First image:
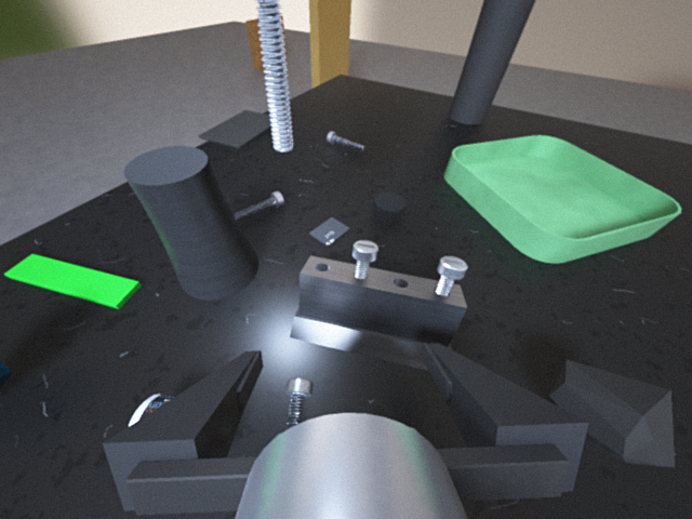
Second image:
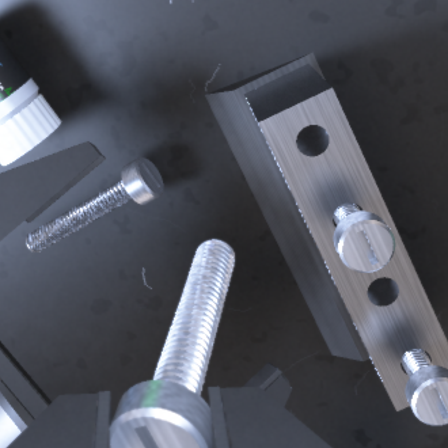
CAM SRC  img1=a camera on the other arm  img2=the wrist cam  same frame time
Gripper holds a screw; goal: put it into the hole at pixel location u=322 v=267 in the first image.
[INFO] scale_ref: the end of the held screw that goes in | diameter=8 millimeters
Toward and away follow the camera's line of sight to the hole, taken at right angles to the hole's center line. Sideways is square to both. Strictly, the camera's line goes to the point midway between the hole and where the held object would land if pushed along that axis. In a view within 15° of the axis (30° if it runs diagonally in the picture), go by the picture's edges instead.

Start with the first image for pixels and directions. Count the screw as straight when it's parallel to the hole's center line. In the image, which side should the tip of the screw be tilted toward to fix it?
Left
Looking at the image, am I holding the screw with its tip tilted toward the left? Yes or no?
No
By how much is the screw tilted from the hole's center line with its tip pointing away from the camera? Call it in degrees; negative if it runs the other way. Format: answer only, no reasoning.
15
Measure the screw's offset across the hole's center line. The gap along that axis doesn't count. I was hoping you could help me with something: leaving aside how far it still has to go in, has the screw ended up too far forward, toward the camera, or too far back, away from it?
forward
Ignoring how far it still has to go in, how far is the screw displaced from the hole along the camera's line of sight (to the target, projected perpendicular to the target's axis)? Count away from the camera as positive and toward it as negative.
-26.1 mm
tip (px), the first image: [283, 148]
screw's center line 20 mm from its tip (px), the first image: [277, 90]
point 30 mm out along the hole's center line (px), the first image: [325, 225]
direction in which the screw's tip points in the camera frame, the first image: [-0.06, 0.66, 0.75]
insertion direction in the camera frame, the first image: [-0.10, 0.83, 0.54]
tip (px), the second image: [216, 255]
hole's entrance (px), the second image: [312, 140]
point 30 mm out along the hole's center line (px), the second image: [335, 173]
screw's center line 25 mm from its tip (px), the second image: [194, 328]
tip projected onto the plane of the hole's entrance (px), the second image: [193, 148]
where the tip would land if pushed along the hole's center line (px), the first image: [286, 291]
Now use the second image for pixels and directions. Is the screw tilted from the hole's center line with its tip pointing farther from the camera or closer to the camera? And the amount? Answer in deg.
1° closer
